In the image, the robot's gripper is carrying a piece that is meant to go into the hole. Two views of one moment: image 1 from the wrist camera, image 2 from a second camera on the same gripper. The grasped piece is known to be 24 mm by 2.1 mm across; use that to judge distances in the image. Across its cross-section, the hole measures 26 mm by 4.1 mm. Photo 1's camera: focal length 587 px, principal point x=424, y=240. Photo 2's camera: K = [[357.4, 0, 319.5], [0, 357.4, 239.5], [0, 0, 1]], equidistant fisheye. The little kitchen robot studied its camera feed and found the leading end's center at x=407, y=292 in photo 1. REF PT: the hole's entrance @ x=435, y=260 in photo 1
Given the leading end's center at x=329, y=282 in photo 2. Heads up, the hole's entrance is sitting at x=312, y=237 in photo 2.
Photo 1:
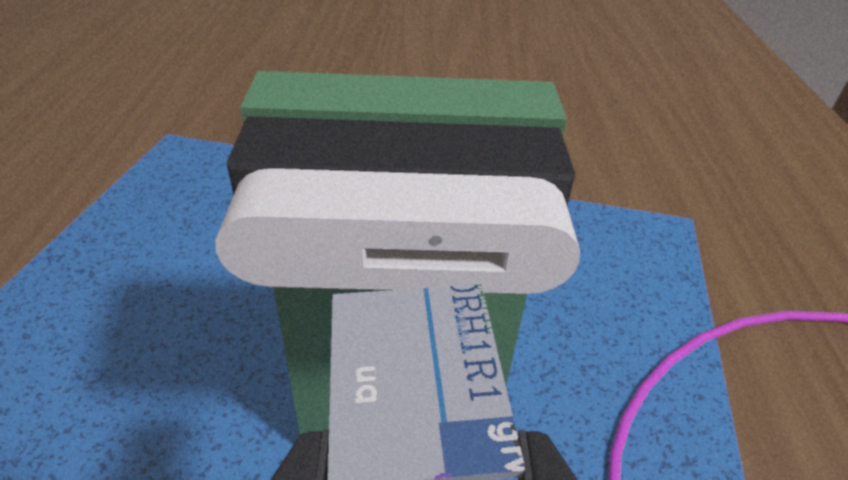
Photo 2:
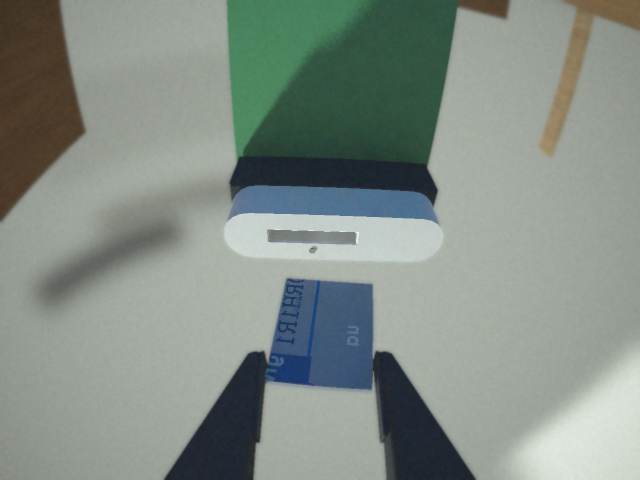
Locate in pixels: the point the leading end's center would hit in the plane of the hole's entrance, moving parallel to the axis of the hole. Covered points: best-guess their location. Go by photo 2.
x=328, y=250
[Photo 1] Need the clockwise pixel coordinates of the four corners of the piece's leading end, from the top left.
x=332, y=293, x=481, y=283, x=480, y=292, x=334, y=302
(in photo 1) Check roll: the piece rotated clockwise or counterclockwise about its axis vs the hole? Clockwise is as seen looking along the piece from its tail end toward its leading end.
counterclockwise
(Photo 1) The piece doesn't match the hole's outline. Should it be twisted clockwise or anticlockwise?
clockwise
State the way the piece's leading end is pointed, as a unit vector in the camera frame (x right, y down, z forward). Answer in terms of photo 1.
[-0.10, -0.66, 0.75]
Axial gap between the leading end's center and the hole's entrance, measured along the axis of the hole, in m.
0.0134 m
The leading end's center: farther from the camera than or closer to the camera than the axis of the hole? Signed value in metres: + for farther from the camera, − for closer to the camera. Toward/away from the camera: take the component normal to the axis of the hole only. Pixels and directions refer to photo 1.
-0.0052
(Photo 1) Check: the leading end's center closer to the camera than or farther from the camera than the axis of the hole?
closer
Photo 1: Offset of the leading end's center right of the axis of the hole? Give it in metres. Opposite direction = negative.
-0.0048
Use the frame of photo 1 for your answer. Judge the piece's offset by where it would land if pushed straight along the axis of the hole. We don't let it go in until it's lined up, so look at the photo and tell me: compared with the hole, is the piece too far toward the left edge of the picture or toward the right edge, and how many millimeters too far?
Toward the left edge, 4.8 mm
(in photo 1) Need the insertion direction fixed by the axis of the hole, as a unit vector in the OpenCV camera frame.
[0.00, -0.66, 0.75]
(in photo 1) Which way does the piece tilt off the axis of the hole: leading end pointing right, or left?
left
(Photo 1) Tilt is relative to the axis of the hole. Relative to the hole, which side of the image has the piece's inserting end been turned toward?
Left
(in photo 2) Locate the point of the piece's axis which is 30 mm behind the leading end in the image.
x=318, y=380
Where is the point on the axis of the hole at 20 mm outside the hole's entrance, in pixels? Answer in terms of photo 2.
x=311, y=288
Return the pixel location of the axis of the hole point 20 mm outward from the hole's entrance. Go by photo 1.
x=437, y=345
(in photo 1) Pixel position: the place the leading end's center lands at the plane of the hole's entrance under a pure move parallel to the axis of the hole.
x=409, y=238
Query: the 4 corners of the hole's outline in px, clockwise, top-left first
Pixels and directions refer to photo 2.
x=268, y=230, x=357, y=233, x=355, y=243, x=269, y=241
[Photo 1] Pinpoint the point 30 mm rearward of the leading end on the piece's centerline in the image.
x=426, y=467
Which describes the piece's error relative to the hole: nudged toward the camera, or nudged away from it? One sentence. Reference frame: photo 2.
It's nudged away from the camera.
